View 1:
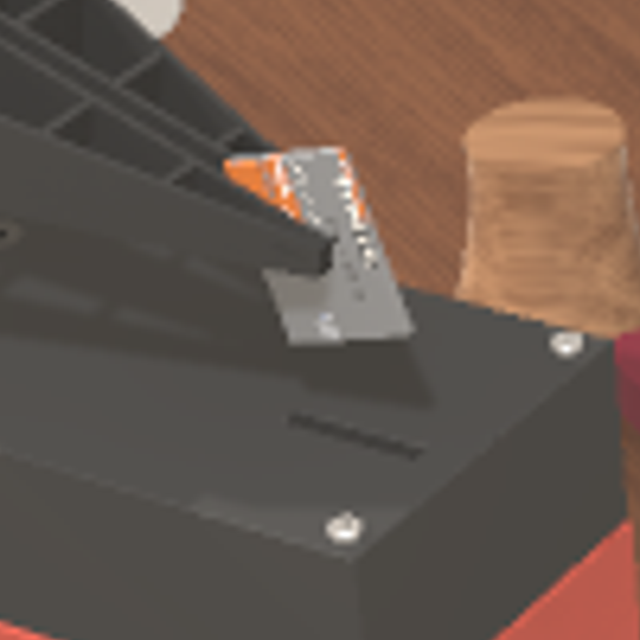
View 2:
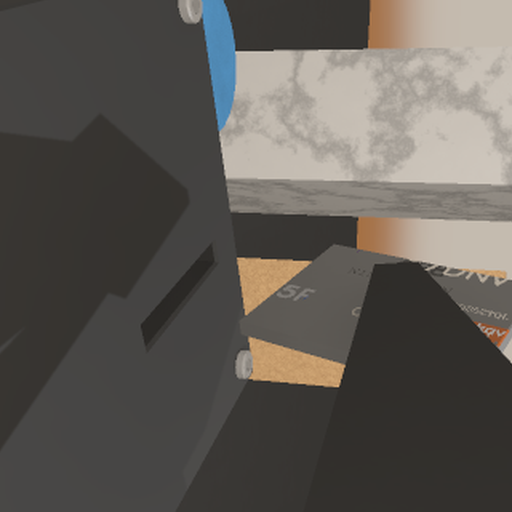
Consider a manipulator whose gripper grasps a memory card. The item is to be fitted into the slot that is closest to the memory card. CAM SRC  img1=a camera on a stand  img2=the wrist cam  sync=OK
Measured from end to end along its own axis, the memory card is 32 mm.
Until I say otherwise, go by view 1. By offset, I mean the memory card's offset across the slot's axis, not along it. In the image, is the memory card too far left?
No
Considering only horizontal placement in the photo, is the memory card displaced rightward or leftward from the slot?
It's displaced rightward.
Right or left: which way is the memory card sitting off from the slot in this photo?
right
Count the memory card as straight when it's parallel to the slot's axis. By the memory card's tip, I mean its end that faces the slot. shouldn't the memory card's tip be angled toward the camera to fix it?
no
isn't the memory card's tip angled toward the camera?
yes
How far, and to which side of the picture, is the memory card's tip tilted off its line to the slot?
14° to the right
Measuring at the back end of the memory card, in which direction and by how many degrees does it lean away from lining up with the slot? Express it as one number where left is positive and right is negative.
+14°
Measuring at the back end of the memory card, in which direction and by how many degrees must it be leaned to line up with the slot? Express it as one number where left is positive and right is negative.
-14°
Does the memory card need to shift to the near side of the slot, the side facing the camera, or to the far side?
near
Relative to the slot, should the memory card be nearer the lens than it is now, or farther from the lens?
Nearer
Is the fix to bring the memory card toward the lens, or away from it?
Toward the lens, 1.5 mm.
